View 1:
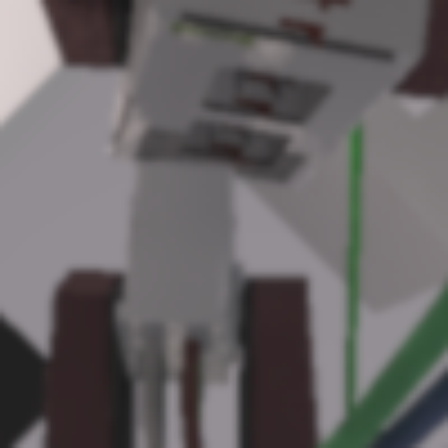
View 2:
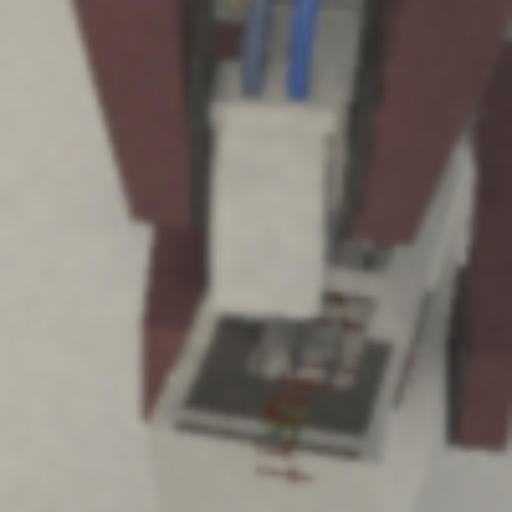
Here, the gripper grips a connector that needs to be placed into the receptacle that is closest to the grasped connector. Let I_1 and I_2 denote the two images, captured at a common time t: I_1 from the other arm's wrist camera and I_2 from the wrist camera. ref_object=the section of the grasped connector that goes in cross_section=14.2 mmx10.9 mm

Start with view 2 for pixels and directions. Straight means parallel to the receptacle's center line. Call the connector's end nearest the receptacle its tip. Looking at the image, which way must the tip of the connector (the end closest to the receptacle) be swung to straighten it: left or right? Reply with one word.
right
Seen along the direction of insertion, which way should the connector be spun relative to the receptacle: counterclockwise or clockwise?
It should be spun clockwise.
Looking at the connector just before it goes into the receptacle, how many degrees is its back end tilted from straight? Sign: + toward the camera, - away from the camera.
-18°
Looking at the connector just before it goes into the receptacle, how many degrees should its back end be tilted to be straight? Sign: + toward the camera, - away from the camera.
+18°
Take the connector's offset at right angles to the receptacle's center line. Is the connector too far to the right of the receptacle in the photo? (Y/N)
N
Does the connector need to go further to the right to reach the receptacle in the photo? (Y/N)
Y
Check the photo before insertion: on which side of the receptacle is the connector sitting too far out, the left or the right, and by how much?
The left, 5 mm
